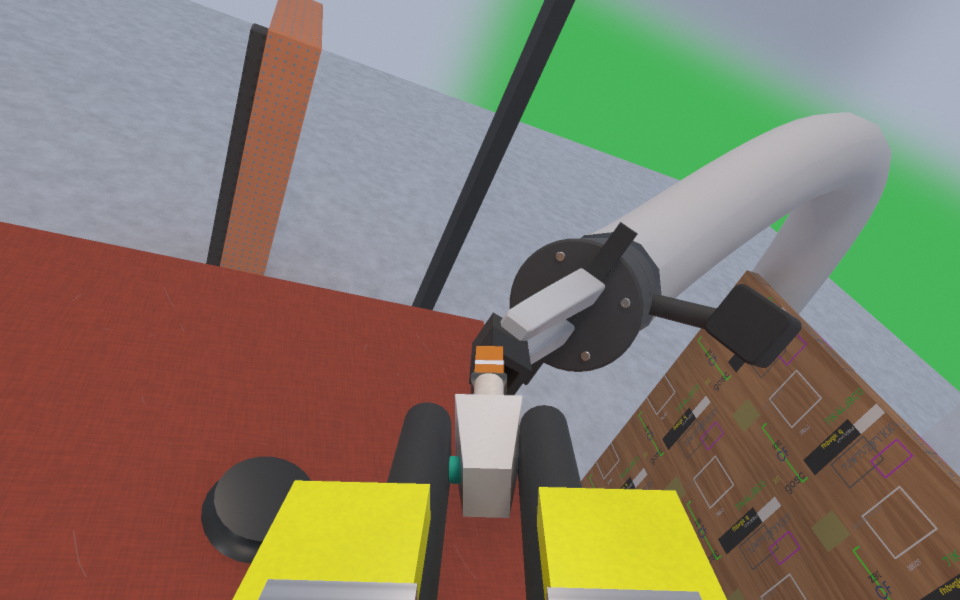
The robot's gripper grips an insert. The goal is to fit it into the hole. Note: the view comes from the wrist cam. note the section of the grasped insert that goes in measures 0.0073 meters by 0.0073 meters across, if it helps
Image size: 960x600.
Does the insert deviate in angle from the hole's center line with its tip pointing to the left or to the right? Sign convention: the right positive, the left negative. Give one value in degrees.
0
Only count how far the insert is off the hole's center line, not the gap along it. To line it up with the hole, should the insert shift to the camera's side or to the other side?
the other side
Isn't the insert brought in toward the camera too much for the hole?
Yes
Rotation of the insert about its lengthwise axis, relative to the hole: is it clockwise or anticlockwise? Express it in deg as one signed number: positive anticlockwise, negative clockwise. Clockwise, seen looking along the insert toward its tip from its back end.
31
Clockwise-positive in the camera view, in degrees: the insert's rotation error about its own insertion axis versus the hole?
-31°
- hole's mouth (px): x=500, y=377
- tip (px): x=489, y=357
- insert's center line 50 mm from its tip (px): x=487, y=461
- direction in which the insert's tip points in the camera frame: [0.02, -0.32, 0.95]
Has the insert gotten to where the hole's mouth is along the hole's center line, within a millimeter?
yes
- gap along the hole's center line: 0.2 mm
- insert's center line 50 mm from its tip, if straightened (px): x=487, y=461
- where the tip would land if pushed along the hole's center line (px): x=489, y=357
